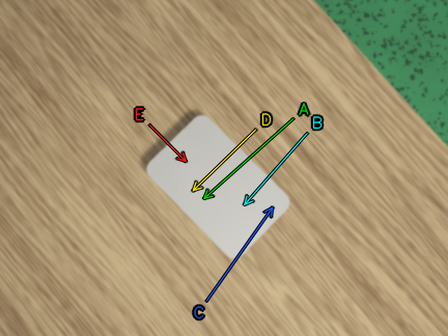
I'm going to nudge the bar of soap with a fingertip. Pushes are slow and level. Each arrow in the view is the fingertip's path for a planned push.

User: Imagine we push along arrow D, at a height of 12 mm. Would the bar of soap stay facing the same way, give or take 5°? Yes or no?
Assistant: No
